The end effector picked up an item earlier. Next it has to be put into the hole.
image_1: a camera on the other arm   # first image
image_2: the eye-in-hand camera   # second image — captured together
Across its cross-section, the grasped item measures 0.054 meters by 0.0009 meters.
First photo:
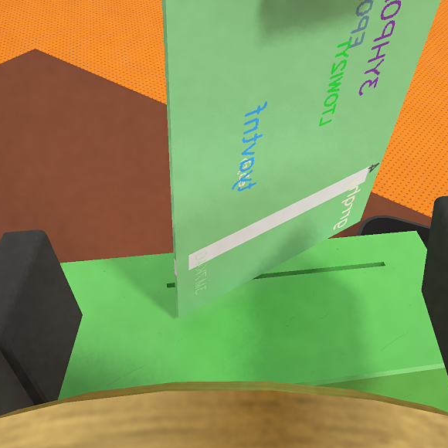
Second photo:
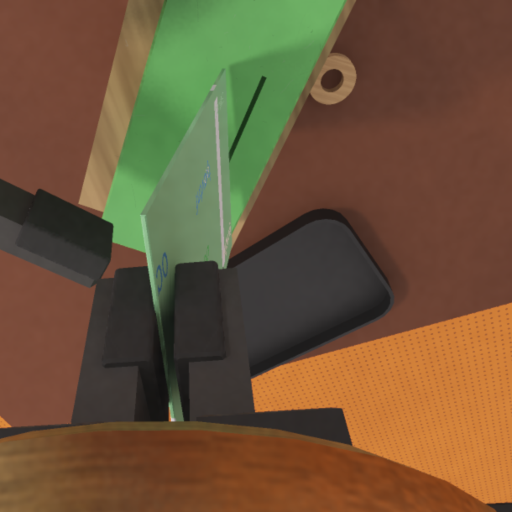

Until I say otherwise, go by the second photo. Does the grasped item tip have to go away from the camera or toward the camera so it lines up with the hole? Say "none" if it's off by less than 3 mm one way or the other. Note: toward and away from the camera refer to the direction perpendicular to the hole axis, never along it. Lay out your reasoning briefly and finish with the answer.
The second photo: tip at (227, 165), hole at (226, 164)
The first photo: tip at (275, 265), hole at (279, 274)
Let g be the gap along the axis, d the offset away from the second photo's camera, and s the offset to the right in the second photo
s ≈ 0.5 mm
In the second photo it looks 0.3 mm out along the axis: 0.43 g + 0.9 d = 0.3
In the first photo it looks 2.0 mm out along the axis: 0.7 g + 0.47 d + 0.54 s = 2.0
Solving: g = 3.3 mm, d = -1.2 mm
Final answer: none

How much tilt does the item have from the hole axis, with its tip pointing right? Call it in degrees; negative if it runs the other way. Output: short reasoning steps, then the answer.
Tip at (227, 165)
50 mm back along its center line: (198, 250)
If it were straight, that would be at (228, 262)
The difference has a component of 29.1 px left
At about 4.38 px/mm, that's 29.1 / 4.38 = 6.6 mm
Its back end leans asin(6.6 / 50) = 8° that way, so its tip points right
Final answer: 8

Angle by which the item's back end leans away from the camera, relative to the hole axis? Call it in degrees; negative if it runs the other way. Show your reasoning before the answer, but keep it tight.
Tip at (227, 165)
50 mm back along its center line: (198, 250)
If it were straight, that would be at (228, 262)
The difference has a component of 10.9 px toward the camera
At about 3.63 px/mm, that's 10.9 / 3.63 = 3.0 mm
Its back end leans asin(3.0 / 50) = 3° that way, so its tip points away from the camera
Final answer: -3

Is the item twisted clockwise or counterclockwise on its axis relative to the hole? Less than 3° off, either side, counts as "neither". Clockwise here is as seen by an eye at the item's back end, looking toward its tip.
Counterclockwise
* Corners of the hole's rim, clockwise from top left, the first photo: (170, 283), (380, 262), (382, 266), (171, 287)
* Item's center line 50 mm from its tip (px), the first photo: (310, 88)
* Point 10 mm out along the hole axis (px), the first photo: (283, 244)
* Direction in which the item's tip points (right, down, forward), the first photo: [-0.08, 0.58, 0.81]
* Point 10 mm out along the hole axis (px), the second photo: (226, 179)
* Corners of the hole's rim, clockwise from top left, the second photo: (260, 79), (265, 80), (198, 233), (194, 232)
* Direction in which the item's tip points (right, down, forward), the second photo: [0.20, -0.61, 0.76]
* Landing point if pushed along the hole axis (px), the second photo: (227, 160)
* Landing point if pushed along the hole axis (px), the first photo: (273, 275)

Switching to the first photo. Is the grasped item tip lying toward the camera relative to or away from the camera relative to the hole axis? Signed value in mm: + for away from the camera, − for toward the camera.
-0.5

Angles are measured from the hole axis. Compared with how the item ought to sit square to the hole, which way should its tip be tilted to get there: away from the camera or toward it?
Toward it

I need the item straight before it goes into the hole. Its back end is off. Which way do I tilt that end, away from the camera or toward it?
Away from the camera.
